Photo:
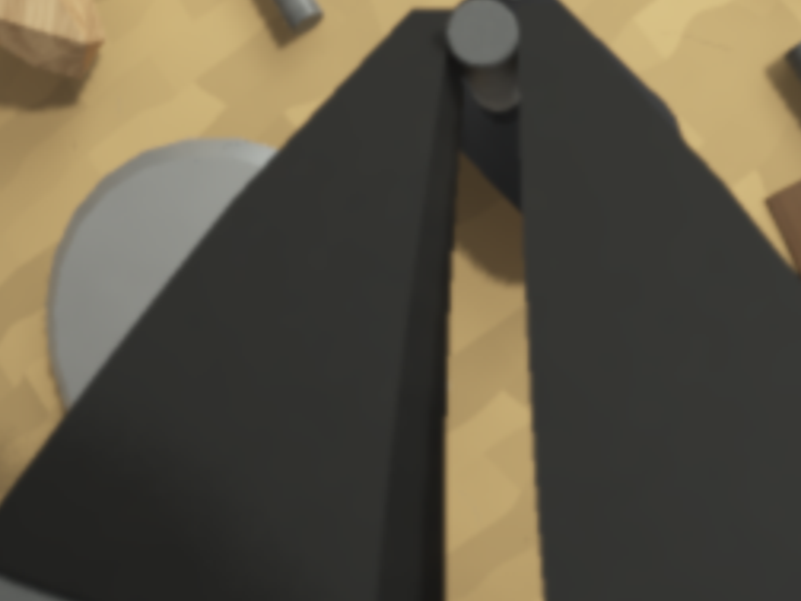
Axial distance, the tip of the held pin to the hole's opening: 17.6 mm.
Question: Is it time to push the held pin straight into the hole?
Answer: Yes. It's lined up and straight, so push it straight in.
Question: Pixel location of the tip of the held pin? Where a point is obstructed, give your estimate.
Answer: (498, 85)
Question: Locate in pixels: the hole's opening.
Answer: (503, 100)
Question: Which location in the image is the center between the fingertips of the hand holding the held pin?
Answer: (489, 49)
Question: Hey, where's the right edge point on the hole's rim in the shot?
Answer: (526, 101)
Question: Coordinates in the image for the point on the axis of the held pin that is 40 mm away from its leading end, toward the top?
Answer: (482, 35)
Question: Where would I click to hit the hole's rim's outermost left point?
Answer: (479, 99)
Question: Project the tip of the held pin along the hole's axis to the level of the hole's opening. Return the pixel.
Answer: (502, 100)
